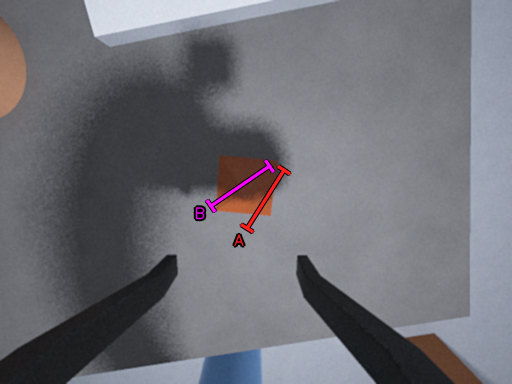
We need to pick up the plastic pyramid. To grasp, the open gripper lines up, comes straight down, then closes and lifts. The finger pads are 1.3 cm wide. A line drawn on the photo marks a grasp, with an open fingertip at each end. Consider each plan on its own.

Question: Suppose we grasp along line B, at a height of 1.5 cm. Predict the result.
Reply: It slips out of the fingers as they lift.

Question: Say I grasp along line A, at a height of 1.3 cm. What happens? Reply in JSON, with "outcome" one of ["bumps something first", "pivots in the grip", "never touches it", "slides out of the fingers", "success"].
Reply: {"outcome": "slides out of the fingers"}

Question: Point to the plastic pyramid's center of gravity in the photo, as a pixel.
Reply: [245, 187]
